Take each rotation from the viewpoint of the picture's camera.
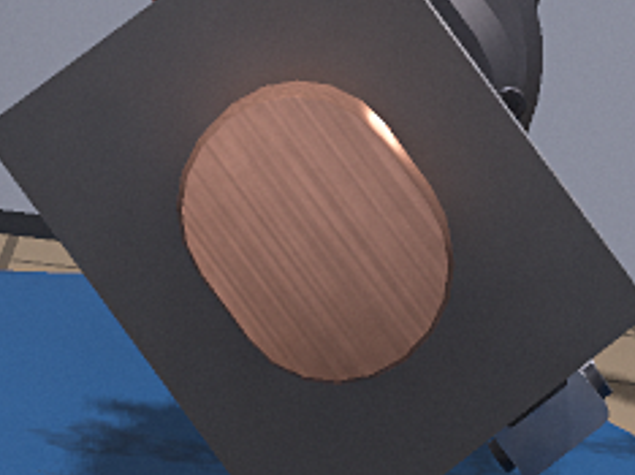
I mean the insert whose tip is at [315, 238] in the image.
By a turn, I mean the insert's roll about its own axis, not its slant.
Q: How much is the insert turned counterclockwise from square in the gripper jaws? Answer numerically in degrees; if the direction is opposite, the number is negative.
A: 0
